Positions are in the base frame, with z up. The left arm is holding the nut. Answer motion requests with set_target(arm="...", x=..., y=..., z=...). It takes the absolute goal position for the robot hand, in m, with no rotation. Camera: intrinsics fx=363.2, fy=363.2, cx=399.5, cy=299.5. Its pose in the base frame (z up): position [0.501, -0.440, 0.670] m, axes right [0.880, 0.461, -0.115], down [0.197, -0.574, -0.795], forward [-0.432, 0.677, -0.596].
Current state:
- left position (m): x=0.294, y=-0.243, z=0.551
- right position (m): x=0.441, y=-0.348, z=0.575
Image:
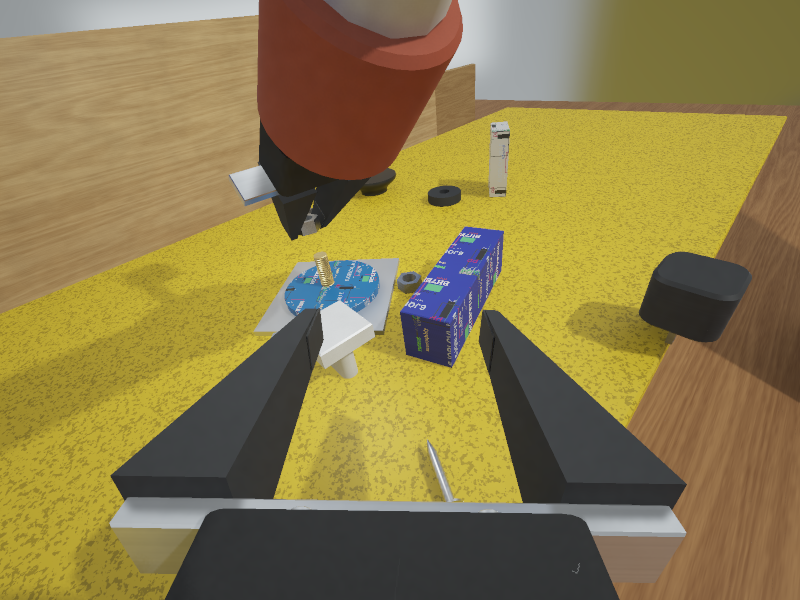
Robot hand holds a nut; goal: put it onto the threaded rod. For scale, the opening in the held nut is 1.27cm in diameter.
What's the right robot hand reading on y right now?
-0.348 m
